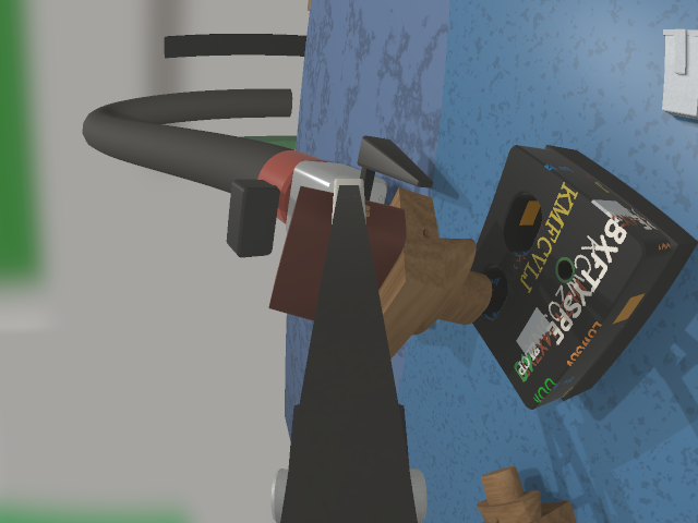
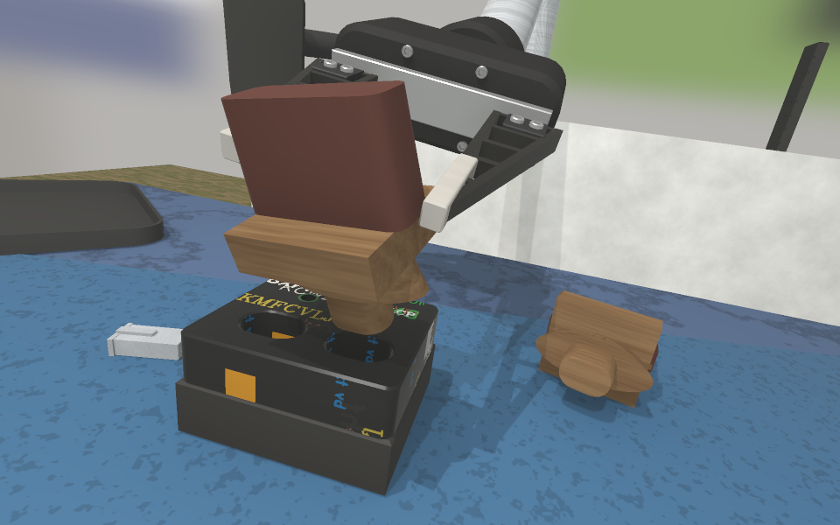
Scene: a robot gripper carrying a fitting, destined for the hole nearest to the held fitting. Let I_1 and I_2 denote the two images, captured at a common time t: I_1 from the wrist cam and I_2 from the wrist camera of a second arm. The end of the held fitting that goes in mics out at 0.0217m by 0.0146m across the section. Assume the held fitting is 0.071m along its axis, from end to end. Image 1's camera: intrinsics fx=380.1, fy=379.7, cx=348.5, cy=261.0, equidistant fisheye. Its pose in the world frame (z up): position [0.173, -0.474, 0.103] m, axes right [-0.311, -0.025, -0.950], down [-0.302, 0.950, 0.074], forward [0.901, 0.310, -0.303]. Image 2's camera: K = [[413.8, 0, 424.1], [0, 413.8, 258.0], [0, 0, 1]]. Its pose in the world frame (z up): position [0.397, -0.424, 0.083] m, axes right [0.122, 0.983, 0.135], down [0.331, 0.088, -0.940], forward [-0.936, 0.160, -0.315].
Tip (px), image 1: (476, 300)
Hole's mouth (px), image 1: (489, 293)
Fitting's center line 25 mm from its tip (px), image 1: (415, 285)
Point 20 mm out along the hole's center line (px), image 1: (446, 300)
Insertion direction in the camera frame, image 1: [0.95, -0.07, 0.30]
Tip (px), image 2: (363, 318)
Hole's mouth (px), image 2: (359, 345)
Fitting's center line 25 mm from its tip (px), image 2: (347, 253)
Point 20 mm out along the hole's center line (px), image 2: (364, 289)
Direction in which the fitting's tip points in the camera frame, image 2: [0.11, 0.84, 0.53]
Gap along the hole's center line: 8.5 mm
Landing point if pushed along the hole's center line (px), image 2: (361, 340)
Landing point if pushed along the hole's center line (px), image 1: (493, 297)
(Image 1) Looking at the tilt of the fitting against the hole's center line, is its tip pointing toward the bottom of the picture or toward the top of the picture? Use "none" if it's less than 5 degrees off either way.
Down
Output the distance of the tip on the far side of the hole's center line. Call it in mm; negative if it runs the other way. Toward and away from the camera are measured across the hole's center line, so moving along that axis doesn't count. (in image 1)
-2.1
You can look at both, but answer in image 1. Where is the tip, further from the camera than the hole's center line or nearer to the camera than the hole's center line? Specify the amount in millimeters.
Nearer, 2.1 mm
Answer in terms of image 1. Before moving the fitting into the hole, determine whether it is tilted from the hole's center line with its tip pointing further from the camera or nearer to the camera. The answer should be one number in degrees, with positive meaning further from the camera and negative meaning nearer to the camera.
-3
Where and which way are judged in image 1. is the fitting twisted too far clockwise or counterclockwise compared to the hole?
clockwise
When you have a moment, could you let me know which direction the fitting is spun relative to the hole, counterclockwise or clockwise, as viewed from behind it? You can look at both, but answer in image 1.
Clockwise
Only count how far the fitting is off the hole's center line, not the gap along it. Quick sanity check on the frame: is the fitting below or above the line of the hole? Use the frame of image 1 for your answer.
Below
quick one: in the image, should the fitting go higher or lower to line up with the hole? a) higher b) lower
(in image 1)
a
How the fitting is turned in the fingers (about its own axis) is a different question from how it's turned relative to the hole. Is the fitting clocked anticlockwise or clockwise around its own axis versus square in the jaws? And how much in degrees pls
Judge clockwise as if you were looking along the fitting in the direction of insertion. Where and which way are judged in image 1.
Clockwise, 6 degrees
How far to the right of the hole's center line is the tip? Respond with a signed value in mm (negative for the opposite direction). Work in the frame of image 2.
0.6
